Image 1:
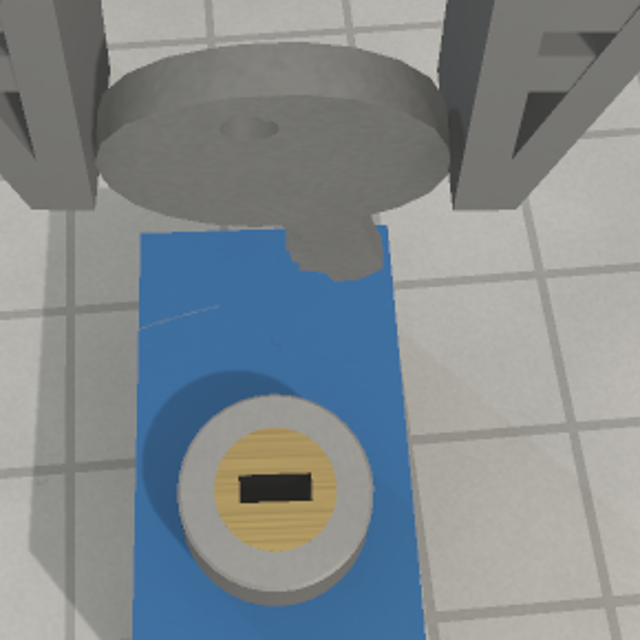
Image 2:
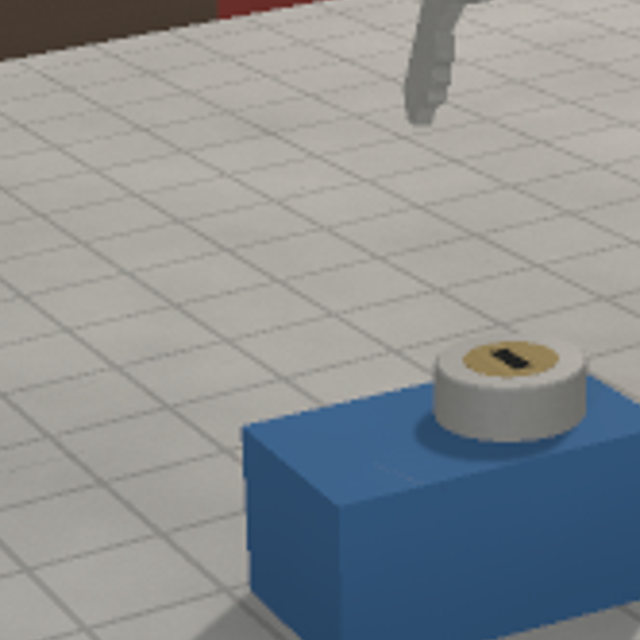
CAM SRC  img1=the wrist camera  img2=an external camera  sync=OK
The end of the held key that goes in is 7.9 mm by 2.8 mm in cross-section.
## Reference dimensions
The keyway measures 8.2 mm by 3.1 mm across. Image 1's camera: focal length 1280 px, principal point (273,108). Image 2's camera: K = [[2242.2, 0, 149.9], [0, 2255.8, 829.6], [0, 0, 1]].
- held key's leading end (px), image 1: (345,266)
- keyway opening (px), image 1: (275,488)
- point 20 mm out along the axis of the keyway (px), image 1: (275,432)
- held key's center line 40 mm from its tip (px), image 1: (243,93)
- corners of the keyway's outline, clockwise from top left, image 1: (238,475), (311,472), (312,500), (239,503)
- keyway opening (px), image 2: (510,359)
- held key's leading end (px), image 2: (419,122)
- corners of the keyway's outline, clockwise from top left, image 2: (487,352), (505,348), (534,366), (515,370)
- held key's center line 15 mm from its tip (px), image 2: (442,16)
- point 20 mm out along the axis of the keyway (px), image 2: (512,224)
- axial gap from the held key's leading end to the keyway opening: 35 mm
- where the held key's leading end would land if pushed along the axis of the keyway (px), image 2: (420,359)
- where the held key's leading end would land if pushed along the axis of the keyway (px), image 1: (331,390)

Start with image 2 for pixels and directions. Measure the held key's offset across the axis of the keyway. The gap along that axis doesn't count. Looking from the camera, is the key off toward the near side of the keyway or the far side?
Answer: Far side

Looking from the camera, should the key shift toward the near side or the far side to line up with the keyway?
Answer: Near side

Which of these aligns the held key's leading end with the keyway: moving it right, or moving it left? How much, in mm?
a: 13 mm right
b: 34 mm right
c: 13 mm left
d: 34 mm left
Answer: a

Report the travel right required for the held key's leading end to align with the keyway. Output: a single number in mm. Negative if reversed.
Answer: 13

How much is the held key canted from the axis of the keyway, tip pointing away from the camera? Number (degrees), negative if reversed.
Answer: 8.1

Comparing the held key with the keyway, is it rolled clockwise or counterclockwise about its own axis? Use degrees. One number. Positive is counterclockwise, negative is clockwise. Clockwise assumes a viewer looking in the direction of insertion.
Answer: -2.1

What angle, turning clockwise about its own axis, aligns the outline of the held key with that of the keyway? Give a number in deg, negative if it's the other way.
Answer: -2.1

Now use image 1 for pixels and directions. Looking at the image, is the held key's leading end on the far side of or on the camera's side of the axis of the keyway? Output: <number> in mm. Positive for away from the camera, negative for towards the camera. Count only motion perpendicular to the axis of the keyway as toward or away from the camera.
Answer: 12

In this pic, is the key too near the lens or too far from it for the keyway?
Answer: Too far

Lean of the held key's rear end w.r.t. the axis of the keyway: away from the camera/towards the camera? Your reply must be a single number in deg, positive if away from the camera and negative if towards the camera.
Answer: -8.8
